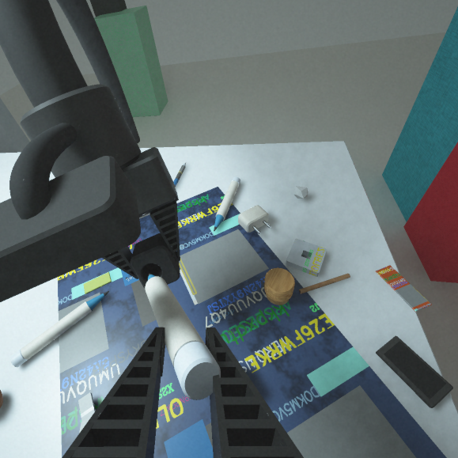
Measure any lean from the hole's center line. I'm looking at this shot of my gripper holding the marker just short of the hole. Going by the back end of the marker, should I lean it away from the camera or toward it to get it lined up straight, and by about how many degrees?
Away from the camera, 15°
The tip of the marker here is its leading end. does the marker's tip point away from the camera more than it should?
yes
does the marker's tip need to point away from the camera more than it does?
no
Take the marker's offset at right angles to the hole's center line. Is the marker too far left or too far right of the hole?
left
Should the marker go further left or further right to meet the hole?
right
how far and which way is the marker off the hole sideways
1.6 mm left
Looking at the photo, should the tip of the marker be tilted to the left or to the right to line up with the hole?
To the right.
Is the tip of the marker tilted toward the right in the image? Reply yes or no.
no
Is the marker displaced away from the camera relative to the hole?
No
